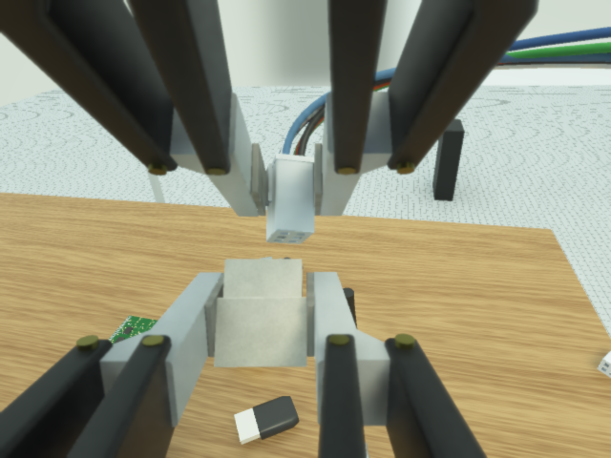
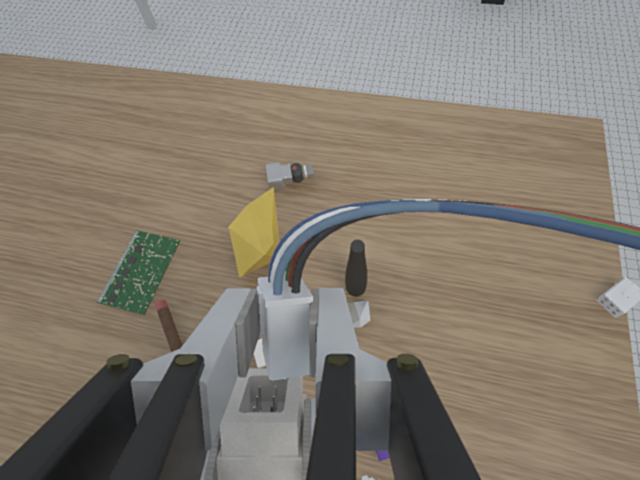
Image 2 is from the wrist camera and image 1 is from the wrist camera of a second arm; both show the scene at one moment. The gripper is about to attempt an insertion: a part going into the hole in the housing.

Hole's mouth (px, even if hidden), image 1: (267, 266)
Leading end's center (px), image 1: (289, 237)
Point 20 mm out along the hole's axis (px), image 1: (268, 213)
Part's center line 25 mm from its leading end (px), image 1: (289, 175)
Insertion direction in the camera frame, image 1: [0.00, 0.97, -0.25]
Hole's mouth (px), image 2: (265, 392)
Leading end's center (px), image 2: (286, 361)
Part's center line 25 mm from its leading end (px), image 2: (283, 295)
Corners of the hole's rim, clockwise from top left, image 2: (249, 375), (288, 375), (283, 412), (237, 412)
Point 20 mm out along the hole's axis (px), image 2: (262, 341)
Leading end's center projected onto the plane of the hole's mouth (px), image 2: (286, 389)
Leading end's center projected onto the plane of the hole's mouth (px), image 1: (289, 267)
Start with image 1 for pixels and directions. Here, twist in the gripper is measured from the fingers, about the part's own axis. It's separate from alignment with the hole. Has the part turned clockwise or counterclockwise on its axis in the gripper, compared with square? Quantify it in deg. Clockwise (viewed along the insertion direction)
Counterclockwise, 14.9 degrees
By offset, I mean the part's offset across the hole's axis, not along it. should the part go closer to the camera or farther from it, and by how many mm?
closer to the camera, 1.3 mm
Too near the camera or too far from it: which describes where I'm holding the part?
Too far from it.
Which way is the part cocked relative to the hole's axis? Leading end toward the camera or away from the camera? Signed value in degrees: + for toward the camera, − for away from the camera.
0.0
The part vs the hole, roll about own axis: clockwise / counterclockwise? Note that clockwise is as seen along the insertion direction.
Counterclockwise
